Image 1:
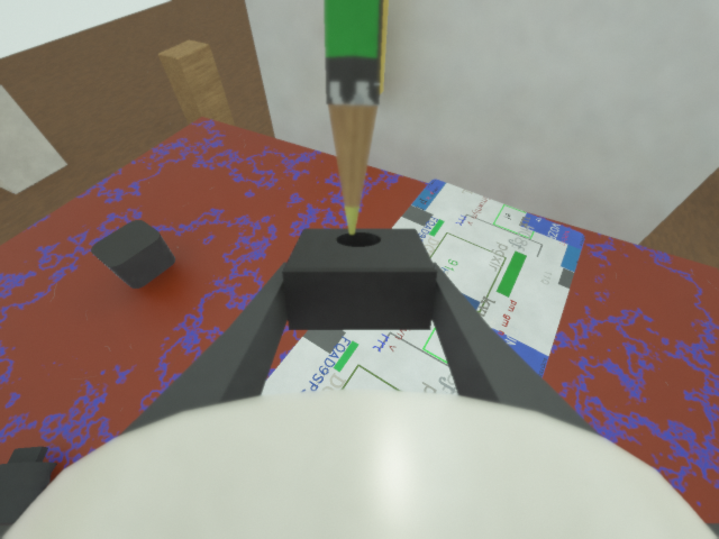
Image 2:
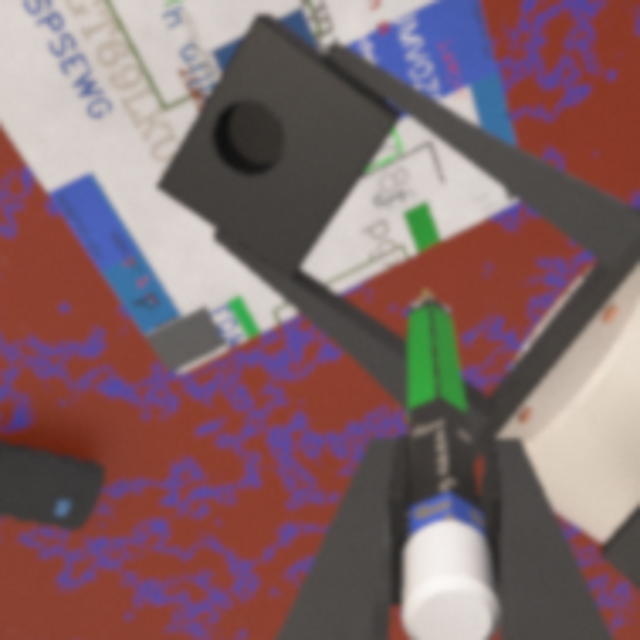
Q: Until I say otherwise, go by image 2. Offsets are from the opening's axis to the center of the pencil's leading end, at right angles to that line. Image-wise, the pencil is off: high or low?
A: Low

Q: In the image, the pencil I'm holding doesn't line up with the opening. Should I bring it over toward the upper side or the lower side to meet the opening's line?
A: upper

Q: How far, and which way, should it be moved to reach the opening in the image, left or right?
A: 42.4 mm left

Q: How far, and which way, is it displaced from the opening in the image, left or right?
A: 42.4 mm right
